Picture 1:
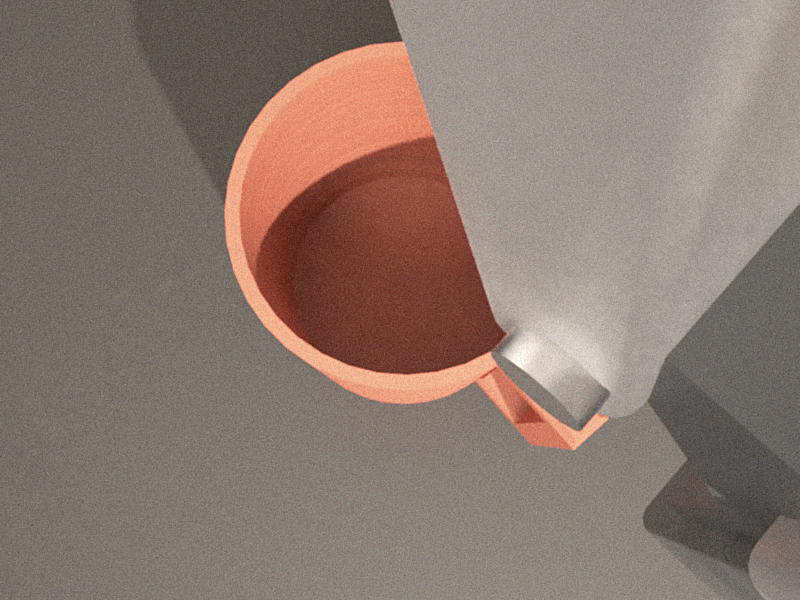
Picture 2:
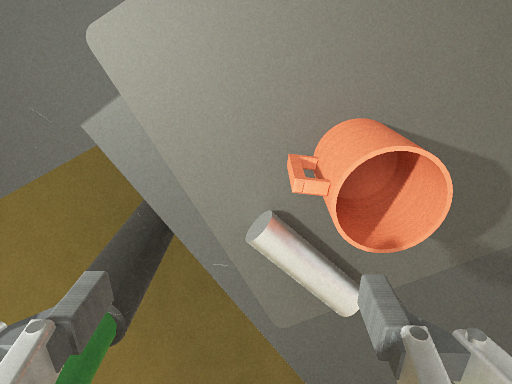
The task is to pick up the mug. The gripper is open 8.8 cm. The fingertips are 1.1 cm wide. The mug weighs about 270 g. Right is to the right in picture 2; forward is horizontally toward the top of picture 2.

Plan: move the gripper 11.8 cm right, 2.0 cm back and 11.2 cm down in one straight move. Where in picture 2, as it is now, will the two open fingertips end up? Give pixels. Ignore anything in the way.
[354, 203] and [481, 204]

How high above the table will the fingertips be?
11.0 cm

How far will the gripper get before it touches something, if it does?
All the way
